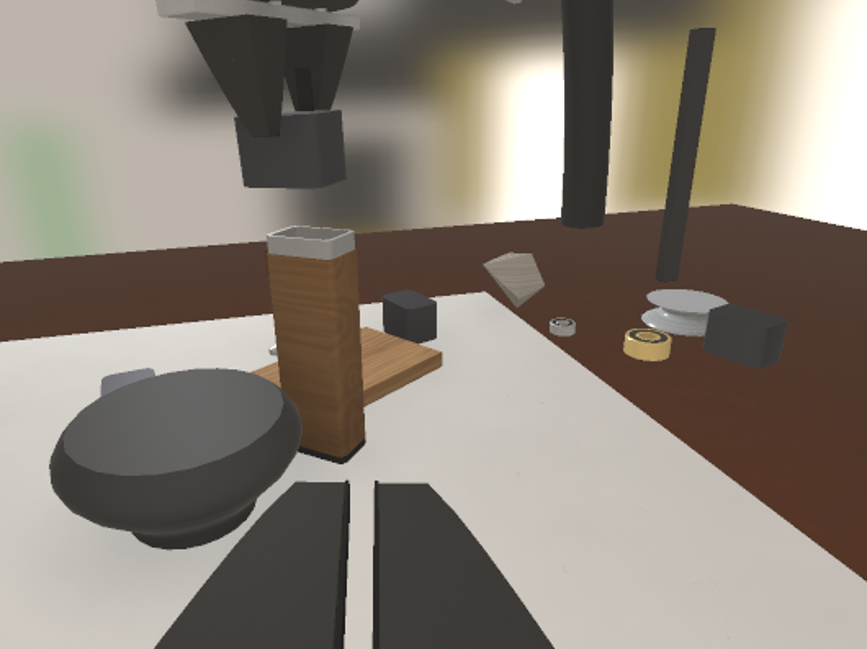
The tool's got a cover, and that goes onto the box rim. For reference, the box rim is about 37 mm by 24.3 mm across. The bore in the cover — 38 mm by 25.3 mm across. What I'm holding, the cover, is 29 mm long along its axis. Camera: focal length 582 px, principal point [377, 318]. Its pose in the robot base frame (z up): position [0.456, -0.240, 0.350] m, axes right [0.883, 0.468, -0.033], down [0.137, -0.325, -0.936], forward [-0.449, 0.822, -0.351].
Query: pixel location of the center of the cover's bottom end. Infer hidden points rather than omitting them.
[295, 182]
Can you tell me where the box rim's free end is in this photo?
[310, 232]
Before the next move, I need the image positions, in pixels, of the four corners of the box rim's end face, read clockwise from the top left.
[263, 235], [293, 225], [356, 230], [329, 241]
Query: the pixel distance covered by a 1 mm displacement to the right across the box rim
2.1
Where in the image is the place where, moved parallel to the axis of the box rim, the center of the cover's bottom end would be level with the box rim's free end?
[299, 236]
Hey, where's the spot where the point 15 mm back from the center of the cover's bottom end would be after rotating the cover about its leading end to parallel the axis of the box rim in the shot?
[292, 148]
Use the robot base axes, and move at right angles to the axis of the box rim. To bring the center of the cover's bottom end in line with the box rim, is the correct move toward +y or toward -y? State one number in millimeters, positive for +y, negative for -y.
7.7
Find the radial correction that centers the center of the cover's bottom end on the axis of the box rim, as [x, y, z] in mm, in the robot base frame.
[0.7, 7.7, 0.0]
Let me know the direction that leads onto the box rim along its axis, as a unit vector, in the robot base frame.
[0.00, 0.00, -1.00]
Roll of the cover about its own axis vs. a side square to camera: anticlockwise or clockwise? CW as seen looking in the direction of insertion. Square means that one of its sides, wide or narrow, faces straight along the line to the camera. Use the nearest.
Clockwise
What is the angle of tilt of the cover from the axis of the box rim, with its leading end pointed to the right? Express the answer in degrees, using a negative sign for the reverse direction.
2
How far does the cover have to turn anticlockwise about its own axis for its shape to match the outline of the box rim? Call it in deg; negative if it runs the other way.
-3
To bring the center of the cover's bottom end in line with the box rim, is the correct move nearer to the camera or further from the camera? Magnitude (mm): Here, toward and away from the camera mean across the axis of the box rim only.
Can't tell exactly from this view: probably between 0.0 mm and 16.0 mm further. A closer look or another angle would help.
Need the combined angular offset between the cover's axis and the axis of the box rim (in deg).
2
